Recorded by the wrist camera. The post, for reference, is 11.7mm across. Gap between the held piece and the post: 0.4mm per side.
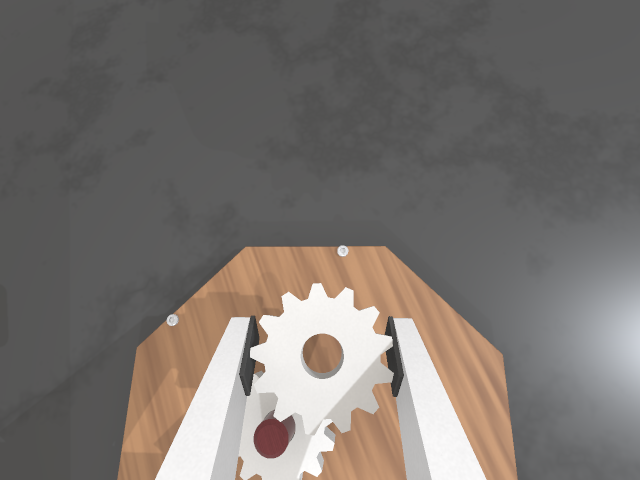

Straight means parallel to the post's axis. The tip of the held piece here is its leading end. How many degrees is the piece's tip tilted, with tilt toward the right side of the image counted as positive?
-4.0°

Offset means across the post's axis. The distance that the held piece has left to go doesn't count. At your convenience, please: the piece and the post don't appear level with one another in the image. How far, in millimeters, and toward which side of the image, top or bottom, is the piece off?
Toward the top, 27 mm

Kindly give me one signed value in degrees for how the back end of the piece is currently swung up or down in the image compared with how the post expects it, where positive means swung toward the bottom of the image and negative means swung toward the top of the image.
+2.1°

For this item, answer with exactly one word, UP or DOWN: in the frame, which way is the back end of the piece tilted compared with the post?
DOWN

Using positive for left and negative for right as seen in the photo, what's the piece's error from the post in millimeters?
-17 mm
